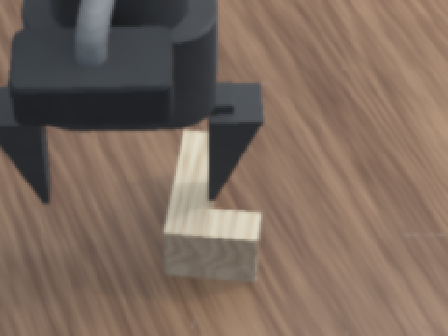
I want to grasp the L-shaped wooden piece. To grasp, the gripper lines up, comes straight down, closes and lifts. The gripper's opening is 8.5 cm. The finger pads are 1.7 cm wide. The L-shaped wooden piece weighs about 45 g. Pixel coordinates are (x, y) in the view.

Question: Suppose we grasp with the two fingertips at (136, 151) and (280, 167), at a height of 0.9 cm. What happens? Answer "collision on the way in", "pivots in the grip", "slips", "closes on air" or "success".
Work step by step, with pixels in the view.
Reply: Way in: clear.
The fingers overlap it by 2.4 cm from their tips.
Width at the pads: 2.0 cm
Once gripped, the pads press on it head-on.
Weight: about 45 g
Center of mass: (202, 213), 4.8 cm horizontally from the middle of where it's gripped
The pads can hold that.
Answer: success
